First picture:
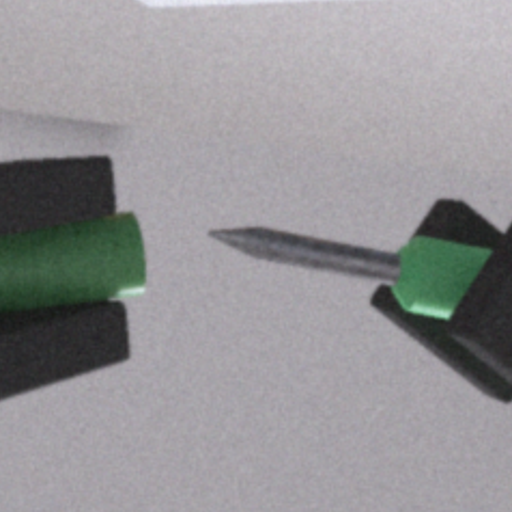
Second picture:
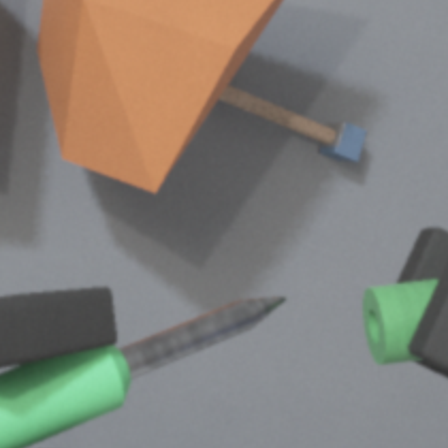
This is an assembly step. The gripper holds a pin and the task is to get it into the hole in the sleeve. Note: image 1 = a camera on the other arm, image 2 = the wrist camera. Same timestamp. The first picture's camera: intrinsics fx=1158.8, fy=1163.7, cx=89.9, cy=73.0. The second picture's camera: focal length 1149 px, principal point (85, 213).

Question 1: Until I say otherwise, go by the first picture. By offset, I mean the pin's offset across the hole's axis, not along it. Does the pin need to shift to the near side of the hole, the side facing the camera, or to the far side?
near
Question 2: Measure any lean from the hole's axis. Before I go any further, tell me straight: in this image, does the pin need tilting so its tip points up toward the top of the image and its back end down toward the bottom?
No
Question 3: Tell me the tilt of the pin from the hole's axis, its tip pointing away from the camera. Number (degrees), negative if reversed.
+11
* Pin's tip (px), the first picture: (208, 232)
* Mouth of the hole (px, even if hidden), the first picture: (135, 252)
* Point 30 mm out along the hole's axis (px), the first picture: (367, 224)
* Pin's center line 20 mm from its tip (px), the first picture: (365, 263)
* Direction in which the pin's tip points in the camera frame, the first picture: [-0.98, -0.19, 0.04]
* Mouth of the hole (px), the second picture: (373, 326)
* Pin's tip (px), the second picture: (285, 298)
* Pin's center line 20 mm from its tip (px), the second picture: (148, 354)
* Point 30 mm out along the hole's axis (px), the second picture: (141, 354)
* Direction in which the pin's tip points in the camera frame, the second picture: [0.90, -0.32, 0.30]
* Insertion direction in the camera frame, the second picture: [0.99, -0.12, 0.02]
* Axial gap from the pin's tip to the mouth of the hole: 10.7 mm
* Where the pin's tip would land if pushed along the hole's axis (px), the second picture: (367, 288)
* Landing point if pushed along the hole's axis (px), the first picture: (125, 242)
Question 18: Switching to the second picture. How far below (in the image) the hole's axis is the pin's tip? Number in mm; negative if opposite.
-4.9
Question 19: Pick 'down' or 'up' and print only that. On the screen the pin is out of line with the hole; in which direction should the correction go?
down
